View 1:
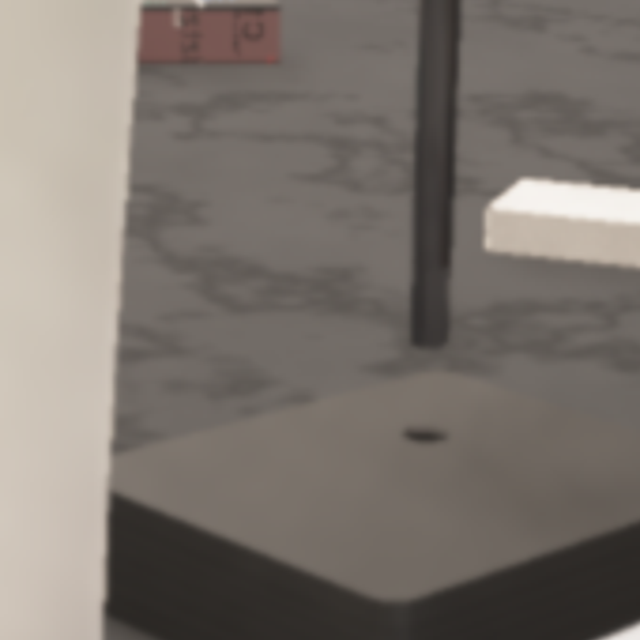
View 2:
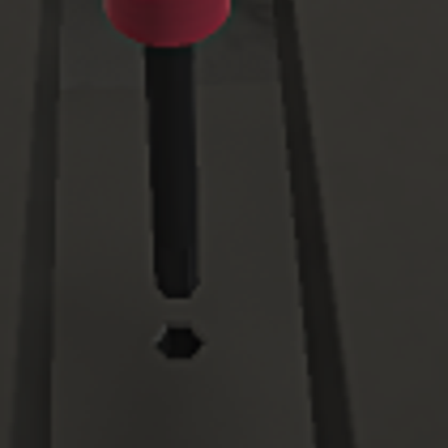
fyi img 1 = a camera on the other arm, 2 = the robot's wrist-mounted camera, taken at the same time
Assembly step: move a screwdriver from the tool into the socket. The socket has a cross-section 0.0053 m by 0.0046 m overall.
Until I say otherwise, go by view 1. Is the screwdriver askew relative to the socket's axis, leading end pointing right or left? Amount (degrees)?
0°
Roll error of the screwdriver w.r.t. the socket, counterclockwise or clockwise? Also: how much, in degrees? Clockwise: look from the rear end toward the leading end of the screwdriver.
0°
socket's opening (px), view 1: [425, 434]
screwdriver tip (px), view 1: [429, 344]
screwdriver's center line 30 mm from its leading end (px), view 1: [437, 94]
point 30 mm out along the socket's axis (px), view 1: [434, 193]
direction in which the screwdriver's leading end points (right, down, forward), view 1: [-0.03, 0.89, 0.46]
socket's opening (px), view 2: [179, 341]
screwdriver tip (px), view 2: [177, 285]
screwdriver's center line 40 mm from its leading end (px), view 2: [169, 44]
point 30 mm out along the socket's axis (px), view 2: [173, 184]
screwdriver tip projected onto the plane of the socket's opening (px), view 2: [179, 341]
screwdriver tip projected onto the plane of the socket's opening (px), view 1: [425, 434]
